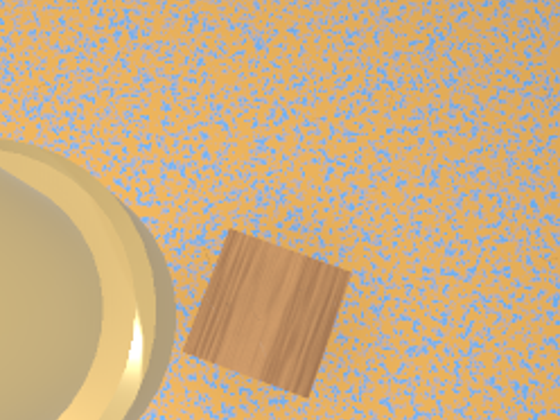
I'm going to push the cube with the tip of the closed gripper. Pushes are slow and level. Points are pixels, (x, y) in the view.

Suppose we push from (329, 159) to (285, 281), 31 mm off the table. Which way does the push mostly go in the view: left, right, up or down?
down

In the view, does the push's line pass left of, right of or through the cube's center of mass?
Through it

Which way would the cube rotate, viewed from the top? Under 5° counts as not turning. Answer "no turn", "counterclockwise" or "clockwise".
no turn
